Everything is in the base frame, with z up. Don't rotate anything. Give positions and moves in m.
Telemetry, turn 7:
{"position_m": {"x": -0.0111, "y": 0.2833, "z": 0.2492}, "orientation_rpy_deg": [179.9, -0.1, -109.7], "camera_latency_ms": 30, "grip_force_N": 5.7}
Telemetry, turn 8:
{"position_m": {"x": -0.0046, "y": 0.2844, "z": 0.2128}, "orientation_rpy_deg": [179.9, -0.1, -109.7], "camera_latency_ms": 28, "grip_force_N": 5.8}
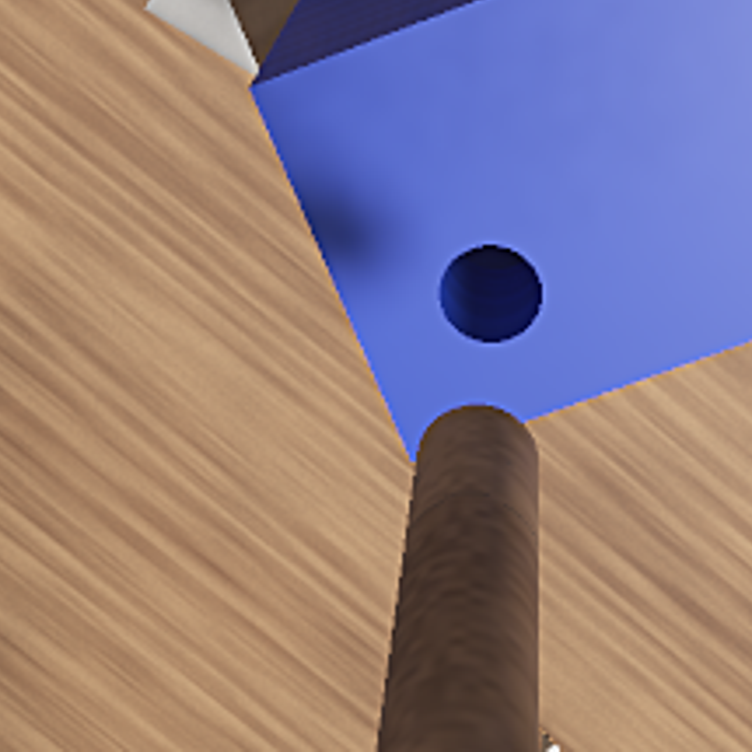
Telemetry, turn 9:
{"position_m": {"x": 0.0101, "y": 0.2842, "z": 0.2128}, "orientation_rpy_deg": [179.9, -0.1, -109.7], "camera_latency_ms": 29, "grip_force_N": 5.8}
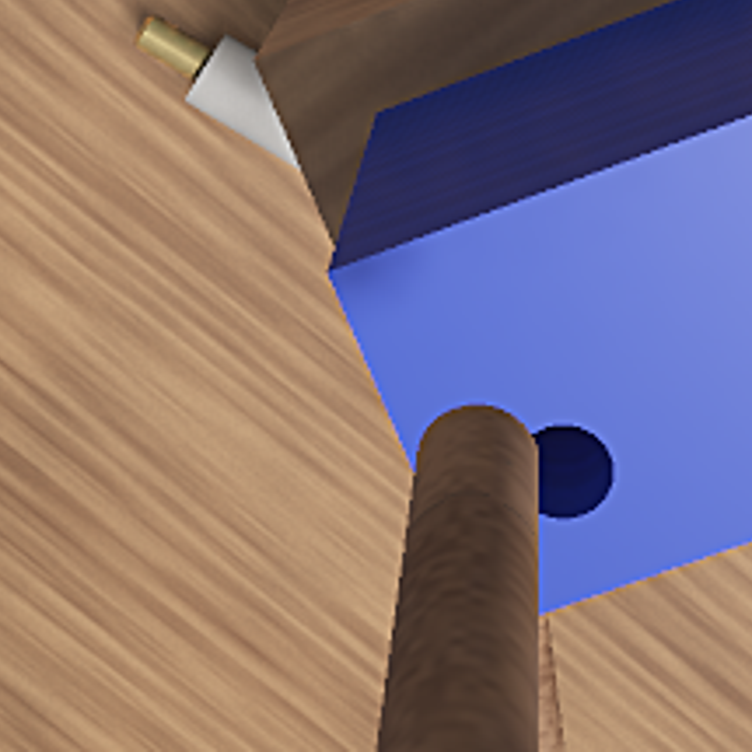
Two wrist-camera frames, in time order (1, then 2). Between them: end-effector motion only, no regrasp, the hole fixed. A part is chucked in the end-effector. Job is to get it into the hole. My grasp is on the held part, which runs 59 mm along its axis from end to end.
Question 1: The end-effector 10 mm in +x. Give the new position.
{"x": 0.0201, "y": 0.2842, "z": 0.2128}
